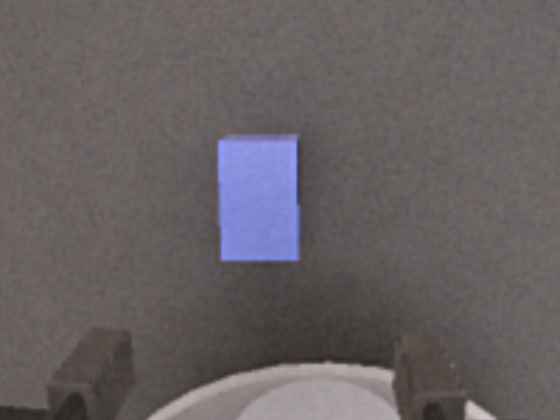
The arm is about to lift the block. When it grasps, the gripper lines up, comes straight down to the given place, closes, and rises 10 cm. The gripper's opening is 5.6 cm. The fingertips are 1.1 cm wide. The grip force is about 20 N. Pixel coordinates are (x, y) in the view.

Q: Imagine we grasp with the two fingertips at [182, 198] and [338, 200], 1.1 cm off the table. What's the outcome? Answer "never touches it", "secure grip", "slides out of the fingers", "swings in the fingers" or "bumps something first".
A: secure grip
